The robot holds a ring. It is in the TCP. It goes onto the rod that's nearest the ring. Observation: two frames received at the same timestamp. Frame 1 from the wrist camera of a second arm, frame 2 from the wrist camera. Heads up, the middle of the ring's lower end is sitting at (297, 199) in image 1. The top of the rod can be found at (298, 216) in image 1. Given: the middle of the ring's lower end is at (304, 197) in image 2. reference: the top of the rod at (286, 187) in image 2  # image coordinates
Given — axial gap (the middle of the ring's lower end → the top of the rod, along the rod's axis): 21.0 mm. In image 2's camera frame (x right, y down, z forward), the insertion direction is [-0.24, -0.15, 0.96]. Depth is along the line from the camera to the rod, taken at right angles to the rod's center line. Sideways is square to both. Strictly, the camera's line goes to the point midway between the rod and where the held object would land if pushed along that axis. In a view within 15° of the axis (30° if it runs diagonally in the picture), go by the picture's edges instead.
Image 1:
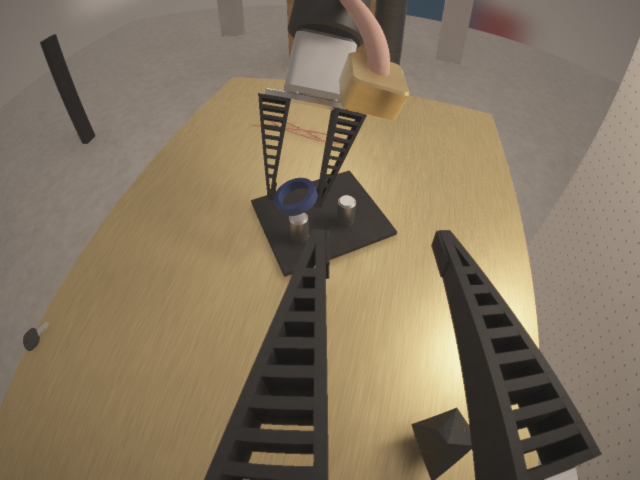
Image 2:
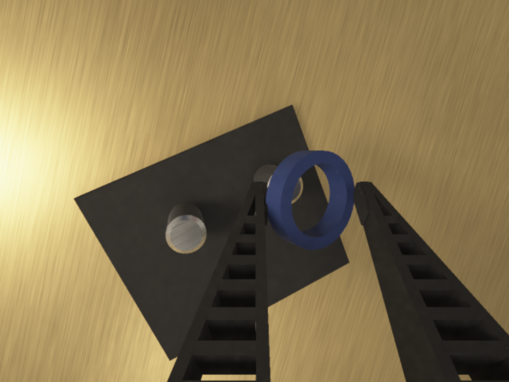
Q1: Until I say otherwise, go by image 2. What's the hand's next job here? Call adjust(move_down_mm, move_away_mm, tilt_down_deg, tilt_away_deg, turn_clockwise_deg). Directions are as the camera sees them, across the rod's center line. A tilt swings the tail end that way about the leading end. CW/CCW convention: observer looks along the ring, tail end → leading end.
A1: adjust(-1.1, -0.5, 7, -16, 0)
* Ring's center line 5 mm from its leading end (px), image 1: (295, 196)
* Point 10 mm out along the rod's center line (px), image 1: (297, 209)
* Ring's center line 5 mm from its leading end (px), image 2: (312, 199)
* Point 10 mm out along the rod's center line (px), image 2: (294, 190)
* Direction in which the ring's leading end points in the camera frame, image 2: [-0.52, -0.13, 0.84]
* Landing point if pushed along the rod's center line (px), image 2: (287, 190)
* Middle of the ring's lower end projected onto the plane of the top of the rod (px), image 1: (298, 215)
